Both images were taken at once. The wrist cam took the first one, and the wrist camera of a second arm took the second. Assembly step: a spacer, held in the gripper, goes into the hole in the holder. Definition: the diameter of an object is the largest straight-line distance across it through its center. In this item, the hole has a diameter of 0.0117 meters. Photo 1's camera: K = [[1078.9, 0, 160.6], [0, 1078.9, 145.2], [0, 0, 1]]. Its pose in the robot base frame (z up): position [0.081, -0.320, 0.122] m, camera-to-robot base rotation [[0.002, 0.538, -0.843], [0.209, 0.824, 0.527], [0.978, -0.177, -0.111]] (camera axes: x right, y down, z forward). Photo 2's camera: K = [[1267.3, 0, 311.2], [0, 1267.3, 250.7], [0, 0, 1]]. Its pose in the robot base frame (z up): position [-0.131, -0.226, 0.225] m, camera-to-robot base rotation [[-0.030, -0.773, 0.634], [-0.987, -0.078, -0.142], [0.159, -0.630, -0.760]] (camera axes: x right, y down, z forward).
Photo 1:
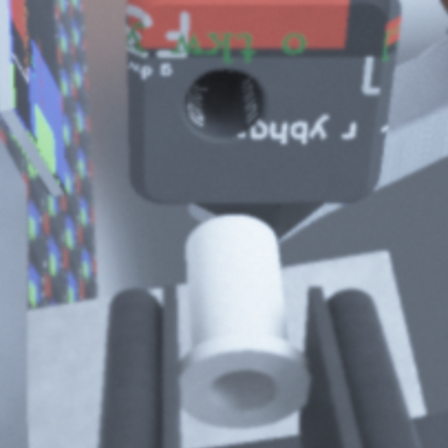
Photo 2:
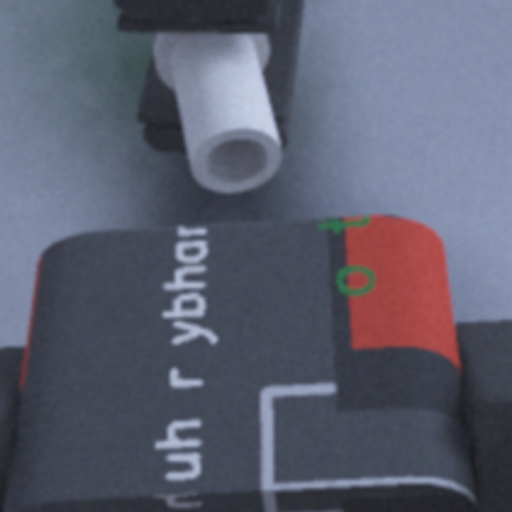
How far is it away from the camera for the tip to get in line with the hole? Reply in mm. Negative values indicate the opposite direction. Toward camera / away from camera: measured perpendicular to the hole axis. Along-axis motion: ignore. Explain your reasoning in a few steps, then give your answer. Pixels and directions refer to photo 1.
Photo 1: tip at (231, 247), hole at (224, 106)
Photo 2: tip at (236, 161), hole at (261, 357)
Let g be the gap along the axis, d the offset away from photo 1's camera, and s the offset to the right in photo 1
s ≈ -1.0 mm
In photo 1 it looks 17.4 mm out along the axis: 0.51 g + 0.86 d + 0.01 s = 17.4
In photo 2 it looks 23.8 mm out along the axis: 0.83 g + 0.02 d + 0.56 s = 23.8
Solving: g = 29.3 mm, d = 2.9 mm
Answer: -2.9
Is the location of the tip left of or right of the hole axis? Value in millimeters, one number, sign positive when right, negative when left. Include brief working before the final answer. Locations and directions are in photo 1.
Tip at (231, 247), hole at (224, 106)
Gap along the axis ≈ 29.4 mm
Pushed straight in, it lands at (219, 123)
Its miss has a component of 7.0 px left
Scale that way ≈ 6.87 px/mm
Offset = 7.0 / 6.87 = 1.0 mm
Answer: -1.0
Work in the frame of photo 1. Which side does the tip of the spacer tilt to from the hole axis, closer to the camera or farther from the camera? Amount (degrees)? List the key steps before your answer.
If it were straight, the spacer would be seen about 38° from end-on
It's seen about 48° from end-on
Its rear end leans 48 - 38 = 10° farther from the camera, so its tip points closer to the camera
Answer: closer, 10°
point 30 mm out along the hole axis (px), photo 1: (238, 231)
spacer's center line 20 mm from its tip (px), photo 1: (242, 382)
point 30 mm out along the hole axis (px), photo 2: (259, 152)
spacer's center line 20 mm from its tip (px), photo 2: (211, 51)
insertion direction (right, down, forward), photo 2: [0.03, 0.77, -0.63]
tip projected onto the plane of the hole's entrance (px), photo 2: (234, 362)
